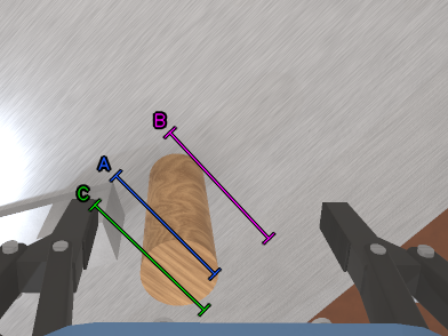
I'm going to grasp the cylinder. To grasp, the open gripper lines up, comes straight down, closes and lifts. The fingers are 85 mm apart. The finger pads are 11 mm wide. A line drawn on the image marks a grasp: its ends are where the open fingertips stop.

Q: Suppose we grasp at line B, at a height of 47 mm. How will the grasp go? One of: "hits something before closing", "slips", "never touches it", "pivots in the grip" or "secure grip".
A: never touches it
